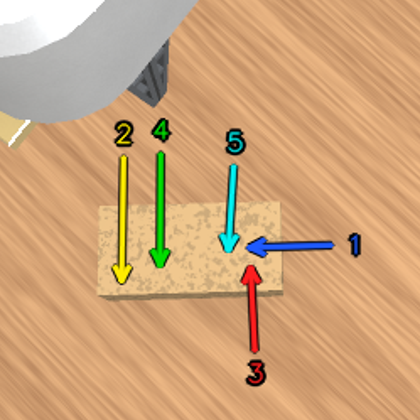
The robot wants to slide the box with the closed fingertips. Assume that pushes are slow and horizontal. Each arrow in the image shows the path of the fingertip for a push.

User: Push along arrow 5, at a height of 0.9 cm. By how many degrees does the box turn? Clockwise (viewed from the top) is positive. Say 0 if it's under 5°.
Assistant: 26
